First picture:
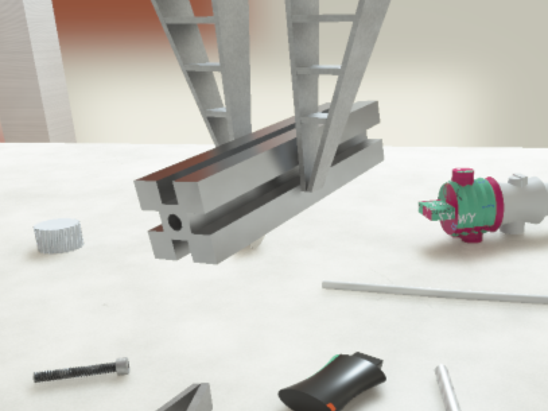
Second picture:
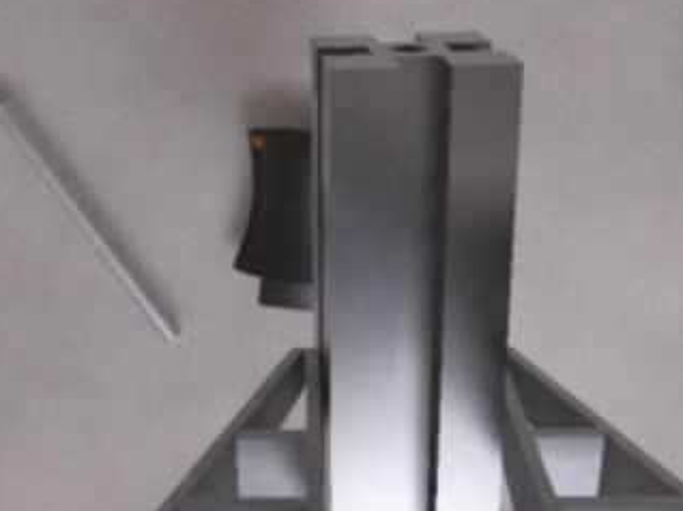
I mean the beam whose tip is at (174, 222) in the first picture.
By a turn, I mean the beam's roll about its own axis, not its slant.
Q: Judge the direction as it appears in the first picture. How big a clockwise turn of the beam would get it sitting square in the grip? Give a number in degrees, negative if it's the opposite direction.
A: 4.8
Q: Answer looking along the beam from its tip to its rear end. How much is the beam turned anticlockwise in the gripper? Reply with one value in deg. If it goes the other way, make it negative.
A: 4.8
